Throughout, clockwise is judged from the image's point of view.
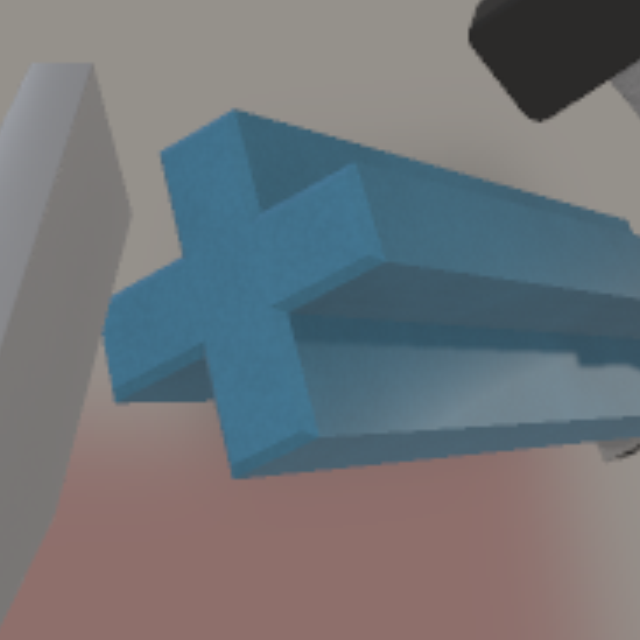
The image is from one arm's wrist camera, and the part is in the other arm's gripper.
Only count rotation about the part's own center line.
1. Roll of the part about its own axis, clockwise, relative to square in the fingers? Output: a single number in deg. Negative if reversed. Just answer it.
5
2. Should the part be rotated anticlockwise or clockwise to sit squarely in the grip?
Anticlockwise
